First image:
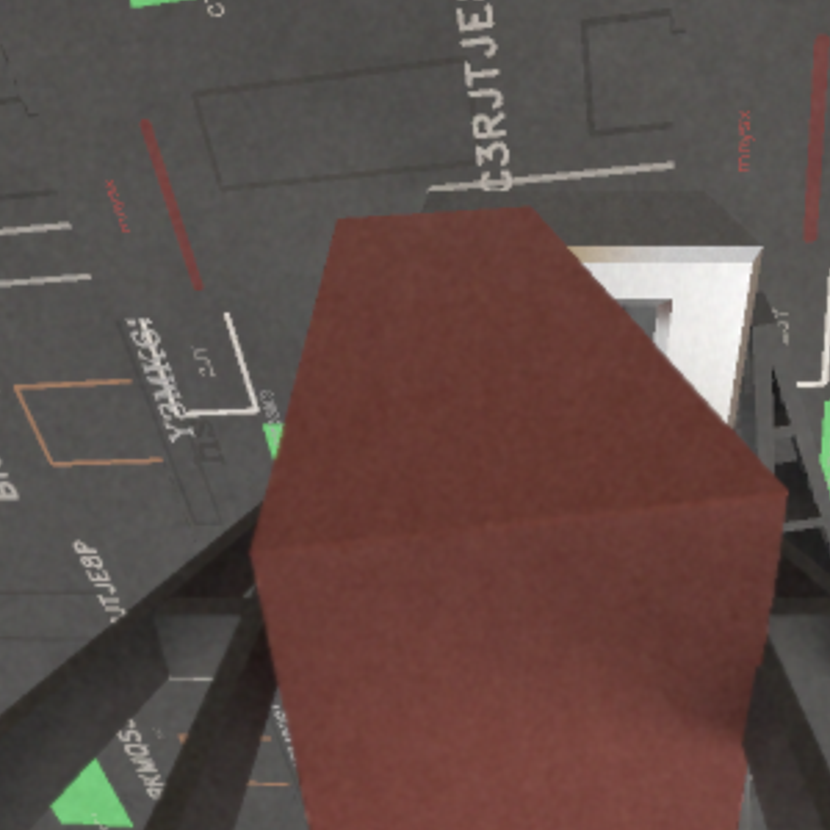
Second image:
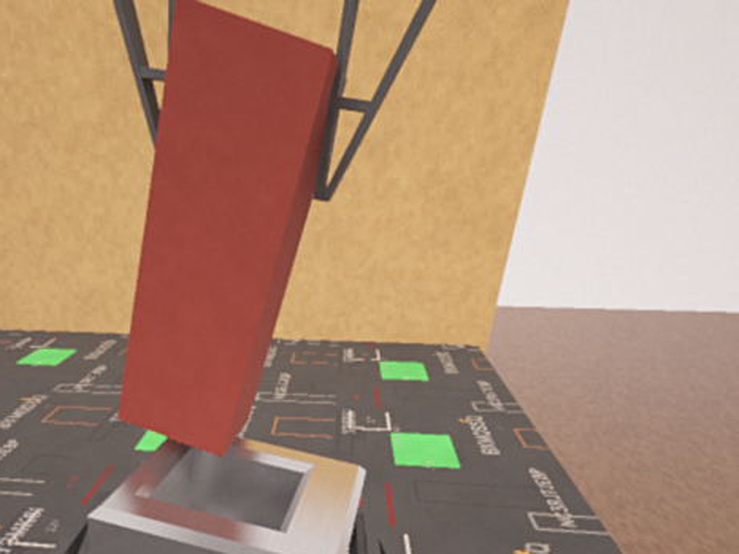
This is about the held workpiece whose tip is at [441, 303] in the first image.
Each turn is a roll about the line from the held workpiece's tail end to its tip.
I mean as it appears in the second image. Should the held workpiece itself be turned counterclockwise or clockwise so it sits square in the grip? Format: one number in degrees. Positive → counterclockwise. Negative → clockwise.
-2
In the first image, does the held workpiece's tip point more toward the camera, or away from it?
Away
